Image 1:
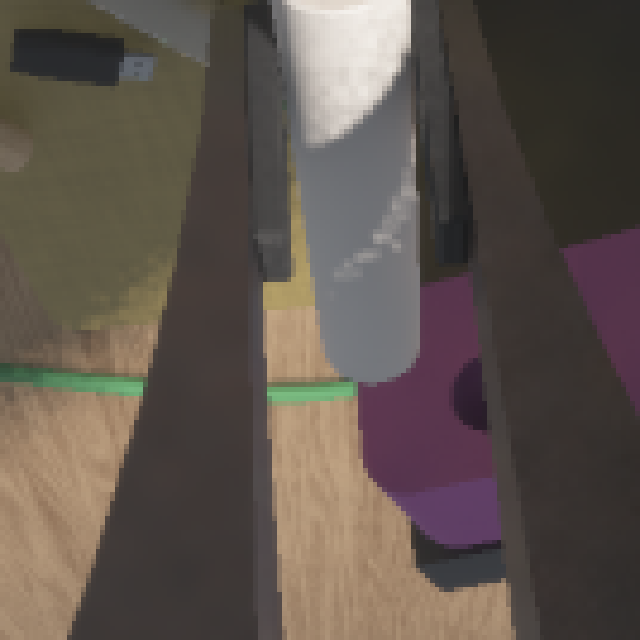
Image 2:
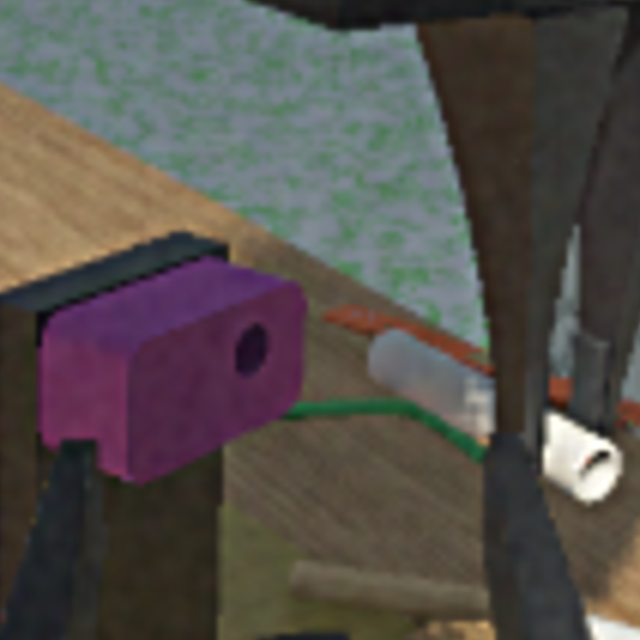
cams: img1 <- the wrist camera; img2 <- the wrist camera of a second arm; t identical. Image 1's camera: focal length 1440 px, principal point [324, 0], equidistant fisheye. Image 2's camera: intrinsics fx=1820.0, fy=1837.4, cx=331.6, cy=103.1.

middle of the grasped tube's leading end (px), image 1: [371, 339]
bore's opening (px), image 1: [492, 390]
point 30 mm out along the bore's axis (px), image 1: [407, 270]
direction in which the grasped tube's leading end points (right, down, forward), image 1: [0.07, 0.67, 0.74]
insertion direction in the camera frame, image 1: [0.37, 0.61, 0.71]
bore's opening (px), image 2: [251, 350]
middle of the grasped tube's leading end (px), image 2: [389, 355]
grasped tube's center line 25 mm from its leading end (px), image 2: [479, 407]
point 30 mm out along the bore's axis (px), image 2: [384, 394]
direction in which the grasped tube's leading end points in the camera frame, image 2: [-0.58, -0.23, 0.78]
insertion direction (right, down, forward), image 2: [-0.80, -0.18, 0.58]
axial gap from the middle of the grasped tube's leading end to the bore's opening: 27 mm
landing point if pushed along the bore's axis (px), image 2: [270, 318]
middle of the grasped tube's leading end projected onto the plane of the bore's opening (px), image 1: [453, 438]
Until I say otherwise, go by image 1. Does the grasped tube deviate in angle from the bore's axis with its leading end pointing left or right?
left
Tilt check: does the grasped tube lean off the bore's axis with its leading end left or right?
left
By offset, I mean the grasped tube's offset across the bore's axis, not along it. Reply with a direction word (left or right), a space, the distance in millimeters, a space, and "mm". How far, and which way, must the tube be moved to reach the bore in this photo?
right 5 mm
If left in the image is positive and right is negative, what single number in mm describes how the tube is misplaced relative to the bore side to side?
+5 mm
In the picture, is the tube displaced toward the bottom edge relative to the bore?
Yes
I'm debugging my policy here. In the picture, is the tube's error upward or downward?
Downward
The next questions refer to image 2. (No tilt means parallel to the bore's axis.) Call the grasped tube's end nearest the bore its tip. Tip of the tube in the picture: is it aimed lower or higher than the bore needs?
higher
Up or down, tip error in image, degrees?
Up 8.3°
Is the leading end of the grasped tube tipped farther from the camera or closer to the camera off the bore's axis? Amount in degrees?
15.6 degrees farther
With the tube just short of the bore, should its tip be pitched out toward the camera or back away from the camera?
Out toward the camera
